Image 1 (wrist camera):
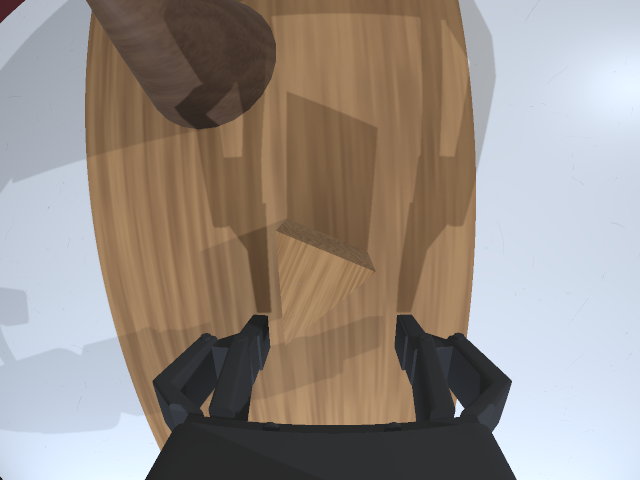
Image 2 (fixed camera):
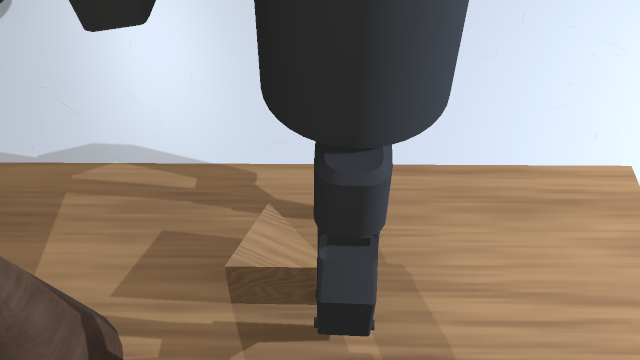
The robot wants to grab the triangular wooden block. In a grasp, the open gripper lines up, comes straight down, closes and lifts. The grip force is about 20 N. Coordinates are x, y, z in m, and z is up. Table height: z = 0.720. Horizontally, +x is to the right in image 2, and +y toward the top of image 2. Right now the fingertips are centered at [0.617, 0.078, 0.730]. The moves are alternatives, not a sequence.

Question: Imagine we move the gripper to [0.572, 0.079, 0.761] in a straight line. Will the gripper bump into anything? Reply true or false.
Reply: false

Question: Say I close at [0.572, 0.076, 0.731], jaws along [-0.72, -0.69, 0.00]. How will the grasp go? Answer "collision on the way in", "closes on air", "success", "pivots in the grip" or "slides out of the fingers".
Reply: success

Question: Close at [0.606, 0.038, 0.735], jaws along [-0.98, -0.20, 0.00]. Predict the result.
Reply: The fingers miss it, and close on air.

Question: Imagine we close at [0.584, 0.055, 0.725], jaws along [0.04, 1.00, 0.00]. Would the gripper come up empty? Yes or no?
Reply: Yes

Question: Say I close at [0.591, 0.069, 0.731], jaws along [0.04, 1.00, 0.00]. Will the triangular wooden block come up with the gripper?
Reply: Yes.

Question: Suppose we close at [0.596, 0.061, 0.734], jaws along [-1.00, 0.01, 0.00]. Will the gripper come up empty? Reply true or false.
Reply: true

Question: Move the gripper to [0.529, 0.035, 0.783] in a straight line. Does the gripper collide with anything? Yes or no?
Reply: Yes

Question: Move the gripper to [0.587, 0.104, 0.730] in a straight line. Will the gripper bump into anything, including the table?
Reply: Yes

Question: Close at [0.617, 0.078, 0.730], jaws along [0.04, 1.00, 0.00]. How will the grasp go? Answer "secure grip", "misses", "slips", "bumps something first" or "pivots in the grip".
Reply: secure grip

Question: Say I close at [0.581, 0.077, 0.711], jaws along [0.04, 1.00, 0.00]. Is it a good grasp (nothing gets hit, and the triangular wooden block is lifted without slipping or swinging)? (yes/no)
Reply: no
